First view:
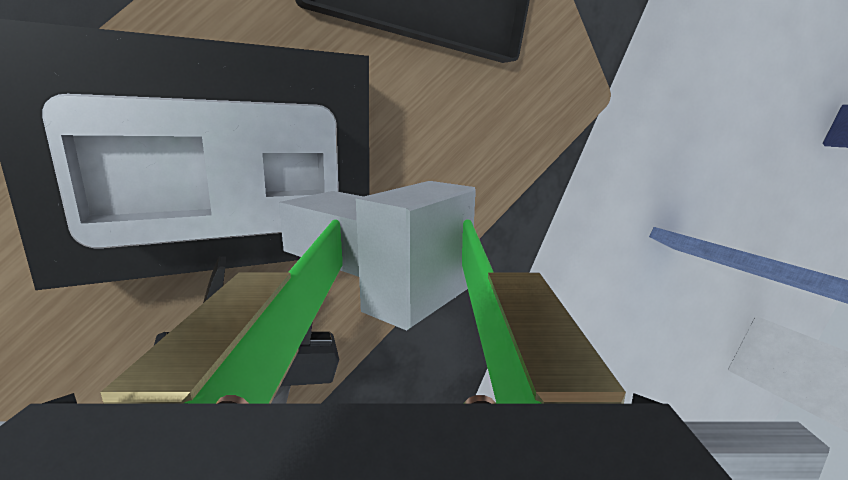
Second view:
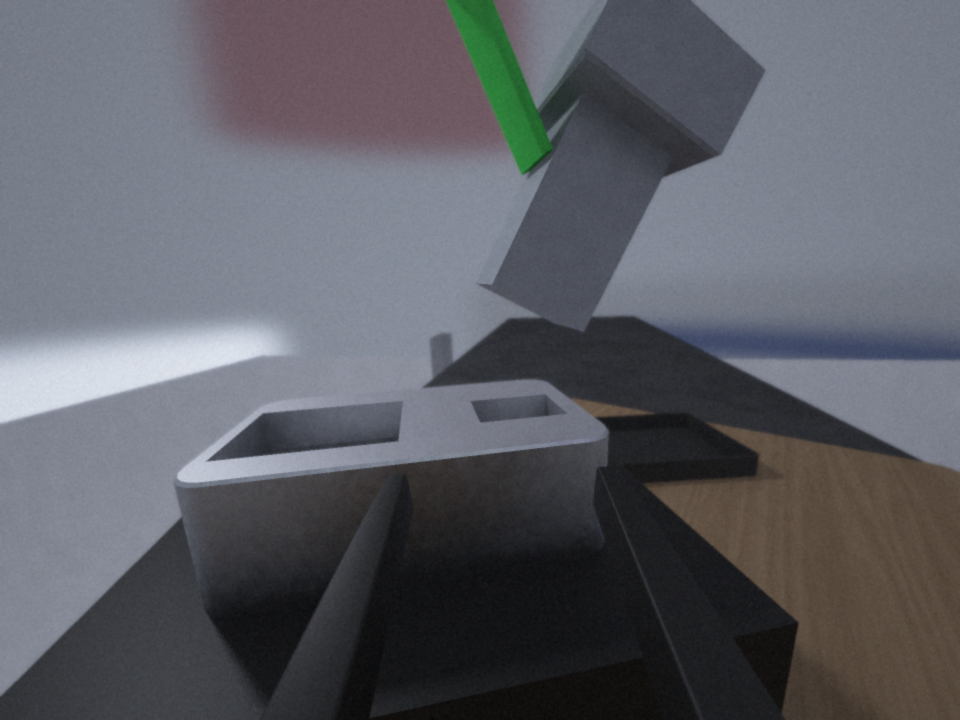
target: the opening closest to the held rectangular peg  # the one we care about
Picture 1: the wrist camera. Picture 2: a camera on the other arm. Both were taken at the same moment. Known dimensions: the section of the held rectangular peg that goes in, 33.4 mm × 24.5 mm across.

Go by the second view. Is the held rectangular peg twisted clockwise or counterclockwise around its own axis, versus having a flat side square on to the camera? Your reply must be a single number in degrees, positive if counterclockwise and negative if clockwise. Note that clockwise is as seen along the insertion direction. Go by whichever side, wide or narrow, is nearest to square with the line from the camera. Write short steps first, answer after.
Across its tip, its midline runs from (483, 283) to (567, 326)
Square to the camera, that would run from (482, 285) to (571, 327)
So it's rolled about 19° counterclockwise
Final answer: +19

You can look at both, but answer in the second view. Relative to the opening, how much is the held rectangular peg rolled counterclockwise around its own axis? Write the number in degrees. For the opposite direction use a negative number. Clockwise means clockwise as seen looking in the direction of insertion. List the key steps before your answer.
Across its tip, its midline runs from (483, 283) to (567, 326)
Matched to the opening, that would run from (482, 283) to (567, 327)
So it's rolled about 2° counterclockwise
Final answer: +2

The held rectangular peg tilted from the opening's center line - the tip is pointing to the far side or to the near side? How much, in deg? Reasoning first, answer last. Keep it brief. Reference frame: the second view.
If it were straight, the held rectangular peg would be seen about 86° from end-on
It's seen about 95° from end-on
Its back end leans 95 - 86 = 9° to the far side, so its tip points to the near side
Final answer: Near side, 9°

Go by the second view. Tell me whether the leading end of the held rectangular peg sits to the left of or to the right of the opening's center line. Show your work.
Tip at (526, 306), opening at (516, 407)
Gap along the axis ≈ 41.8 mm
Pushed straight in, it lands at (527, 422)
Its miss has a component of 11.6 px right
Scale that way ≈ 2.62 px/mm
Offset = 11.6 / 2.62 = 4.4 mm
Final answer: Right

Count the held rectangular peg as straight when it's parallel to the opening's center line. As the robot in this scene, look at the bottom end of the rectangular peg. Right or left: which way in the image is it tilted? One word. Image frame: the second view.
left

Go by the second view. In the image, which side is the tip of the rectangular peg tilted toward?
Left

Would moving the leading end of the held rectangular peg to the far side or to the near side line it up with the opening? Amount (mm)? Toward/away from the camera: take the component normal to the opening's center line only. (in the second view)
Far side, 16.4 mm

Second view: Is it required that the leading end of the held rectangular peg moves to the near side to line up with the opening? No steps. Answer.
No
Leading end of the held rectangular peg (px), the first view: (309, 219)
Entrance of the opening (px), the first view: (295, 174)
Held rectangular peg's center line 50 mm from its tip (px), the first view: (382, 238)
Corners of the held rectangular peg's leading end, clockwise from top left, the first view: (278, 202), (332, 190), (335, 234), (283, 250)
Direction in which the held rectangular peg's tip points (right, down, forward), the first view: [-0.81, -0.20, 0.56]
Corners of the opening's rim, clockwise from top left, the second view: (470, 401), (545, 394), (567, 413), (480, 422)
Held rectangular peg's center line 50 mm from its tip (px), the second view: (596, 164)
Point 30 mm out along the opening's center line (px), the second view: (514, 334)
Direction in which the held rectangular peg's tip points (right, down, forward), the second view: [-0.43, 0.90, 0.11]
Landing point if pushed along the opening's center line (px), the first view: (296, 203)
